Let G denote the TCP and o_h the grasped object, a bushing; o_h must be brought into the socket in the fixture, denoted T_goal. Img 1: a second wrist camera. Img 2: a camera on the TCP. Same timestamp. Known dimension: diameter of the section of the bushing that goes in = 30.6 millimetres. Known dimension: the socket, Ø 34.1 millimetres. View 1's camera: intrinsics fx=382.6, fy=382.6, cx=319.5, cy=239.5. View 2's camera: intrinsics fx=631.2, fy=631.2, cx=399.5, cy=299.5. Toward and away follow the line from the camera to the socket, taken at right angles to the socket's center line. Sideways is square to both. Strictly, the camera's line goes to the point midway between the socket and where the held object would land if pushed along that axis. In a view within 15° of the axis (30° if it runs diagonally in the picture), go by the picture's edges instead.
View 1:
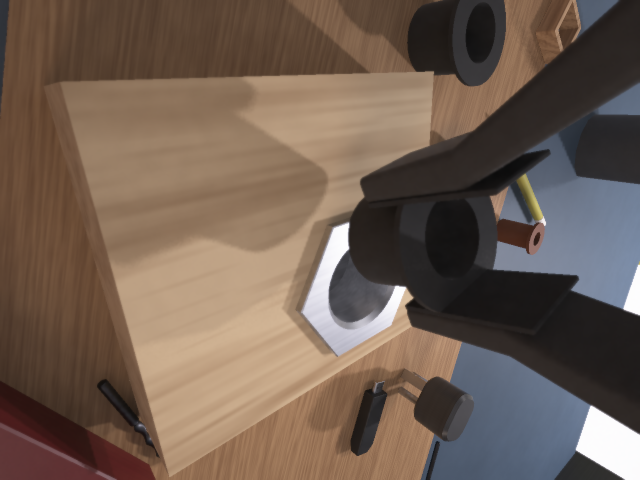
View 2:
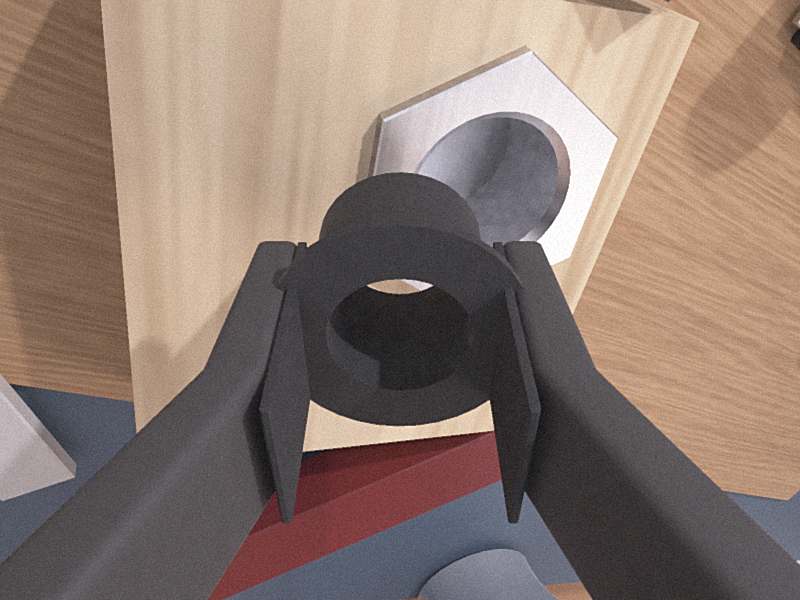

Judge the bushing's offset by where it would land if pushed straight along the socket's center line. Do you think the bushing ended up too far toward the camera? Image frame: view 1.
Yes
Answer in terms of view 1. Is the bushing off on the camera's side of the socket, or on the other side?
the camera's side
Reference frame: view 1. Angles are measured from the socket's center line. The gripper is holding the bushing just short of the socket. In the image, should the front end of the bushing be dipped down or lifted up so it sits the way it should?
up
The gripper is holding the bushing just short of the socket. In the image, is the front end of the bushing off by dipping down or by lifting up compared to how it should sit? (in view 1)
down
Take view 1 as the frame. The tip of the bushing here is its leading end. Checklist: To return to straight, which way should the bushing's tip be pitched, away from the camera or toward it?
The tip should be pitched 11° toward the camera.
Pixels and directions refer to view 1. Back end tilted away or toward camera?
toward
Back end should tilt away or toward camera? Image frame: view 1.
away
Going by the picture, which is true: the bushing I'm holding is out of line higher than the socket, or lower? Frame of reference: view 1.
higher
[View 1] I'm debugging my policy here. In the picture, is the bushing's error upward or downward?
Upward
